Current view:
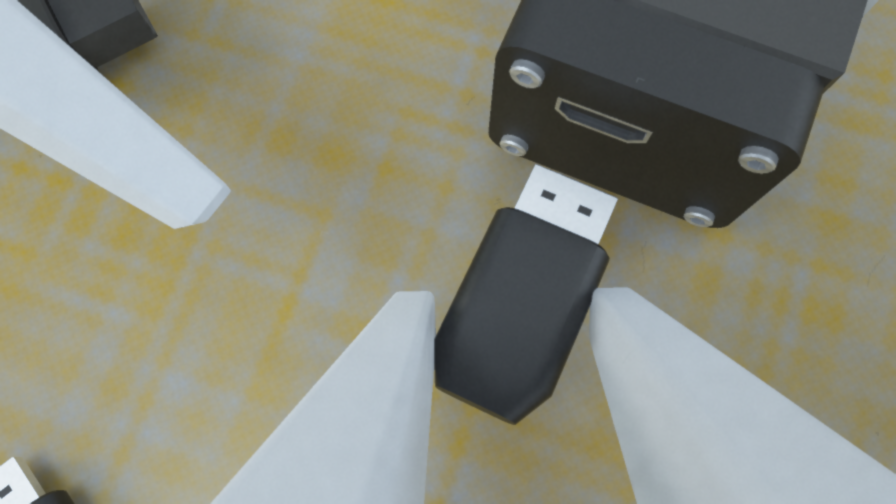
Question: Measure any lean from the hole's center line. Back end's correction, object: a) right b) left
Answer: a

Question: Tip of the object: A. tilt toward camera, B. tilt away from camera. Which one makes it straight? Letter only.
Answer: A

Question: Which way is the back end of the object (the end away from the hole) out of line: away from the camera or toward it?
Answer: Toward it

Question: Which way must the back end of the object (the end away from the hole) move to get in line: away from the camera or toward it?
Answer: Away from the camera

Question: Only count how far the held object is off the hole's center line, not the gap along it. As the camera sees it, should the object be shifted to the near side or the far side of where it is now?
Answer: the near side
